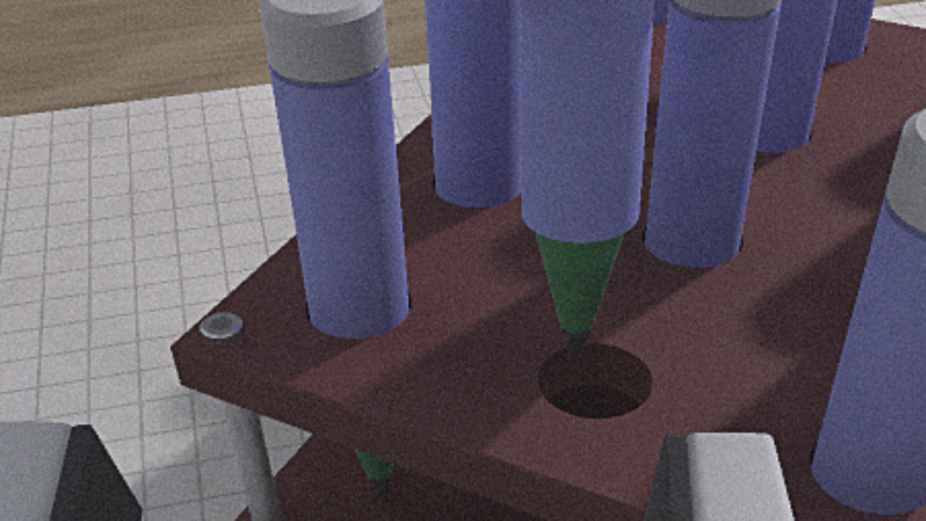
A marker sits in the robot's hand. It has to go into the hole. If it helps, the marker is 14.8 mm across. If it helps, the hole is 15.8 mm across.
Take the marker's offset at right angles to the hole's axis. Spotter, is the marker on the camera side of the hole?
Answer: No

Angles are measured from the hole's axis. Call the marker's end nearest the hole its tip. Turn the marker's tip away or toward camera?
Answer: away

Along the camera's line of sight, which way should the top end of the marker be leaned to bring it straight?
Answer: Toward the camera

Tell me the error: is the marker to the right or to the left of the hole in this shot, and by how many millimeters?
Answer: To the left, 2.9 millimeters

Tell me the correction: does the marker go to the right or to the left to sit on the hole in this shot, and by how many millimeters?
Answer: To the right, 2.9 millimeters
